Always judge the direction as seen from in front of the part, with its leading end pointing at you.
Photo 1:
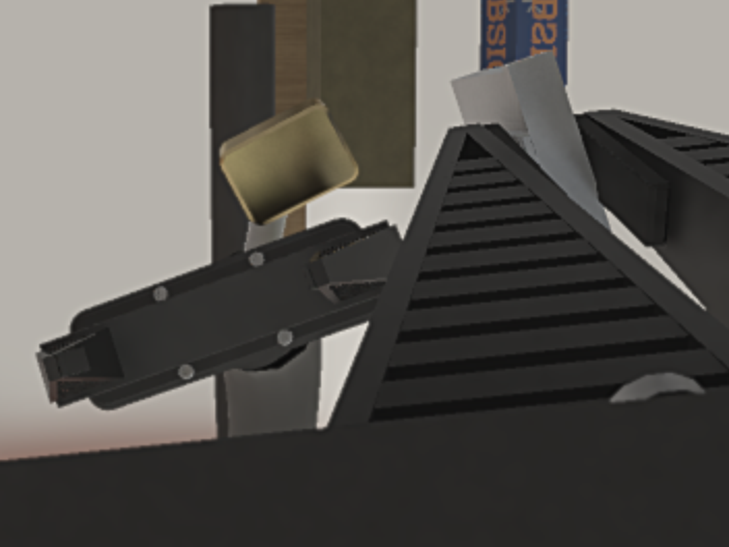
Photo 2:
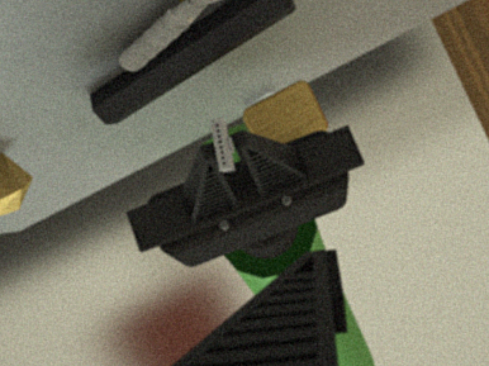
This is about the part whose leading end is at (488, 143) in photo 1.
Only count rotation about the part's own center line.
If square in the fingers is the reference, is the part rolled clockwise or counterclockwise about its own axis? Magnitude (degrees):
clockwise, 12°
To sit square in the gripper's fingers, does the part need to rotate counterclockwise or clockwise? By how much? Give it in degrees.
counterclockwise, 12°
